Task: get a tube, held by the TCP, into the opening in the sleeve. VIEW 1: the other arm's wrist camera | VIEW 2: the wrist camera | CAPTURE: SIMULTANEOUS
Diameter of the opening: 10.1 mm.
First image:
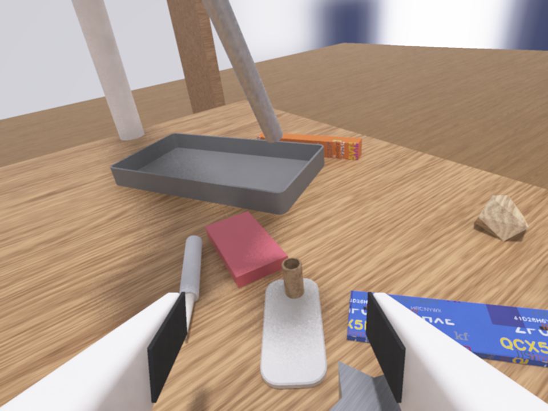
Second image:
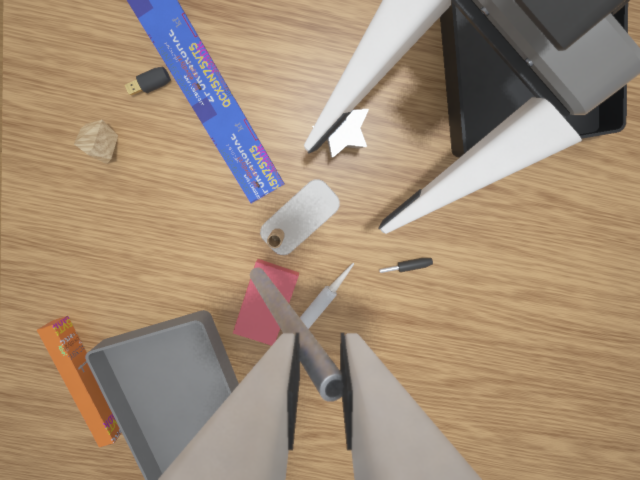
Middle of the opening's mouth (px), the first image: (291, 263)
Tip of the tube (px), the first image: (274, 136)
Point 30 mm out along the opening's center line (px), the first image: (287, 224)
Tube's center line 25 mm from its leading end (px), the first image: (256, 94)
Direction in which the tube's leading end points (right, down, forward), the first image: [0.33, 0.64, 0.69]
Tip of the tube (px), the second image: (257, 274)
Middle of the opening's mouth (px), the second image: (274, 241)
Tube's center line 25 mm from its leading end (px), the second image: (265, 287)
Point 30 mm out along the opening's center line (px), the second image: (269, 249)
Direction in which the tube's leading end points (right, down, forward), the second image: [-0.35, -0.19, 0.92]
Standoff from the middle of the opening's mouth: 83.5 mm
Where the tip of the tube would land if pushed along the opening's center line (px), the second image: (273, 244)
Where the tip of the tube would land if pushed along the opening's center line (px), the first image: (288, 261)
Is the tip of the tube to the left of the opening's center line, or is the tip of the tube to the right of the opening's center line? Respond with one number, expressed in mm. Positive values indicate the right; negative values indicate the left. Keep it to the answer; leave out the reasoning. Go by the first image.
-1.6
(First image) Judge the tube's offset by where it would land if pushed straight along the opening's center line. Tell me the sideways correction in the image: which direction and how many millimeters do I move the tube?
Right, 1.6 mm
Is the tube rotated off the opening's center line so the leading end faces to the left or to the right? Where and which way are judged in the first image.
Right
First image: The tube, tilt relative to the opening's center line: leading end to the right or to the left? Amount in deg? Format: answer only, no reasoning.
14° right
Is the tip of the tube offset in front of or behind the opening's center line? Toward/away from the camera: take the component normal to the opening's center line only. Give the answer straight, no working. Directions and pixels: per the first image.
Behind
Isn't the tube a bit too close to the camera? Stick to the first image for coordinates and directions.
No
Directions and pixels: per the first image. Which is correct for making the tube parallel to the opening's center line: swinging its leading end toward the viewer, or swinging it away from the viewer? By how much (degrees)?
15° toward
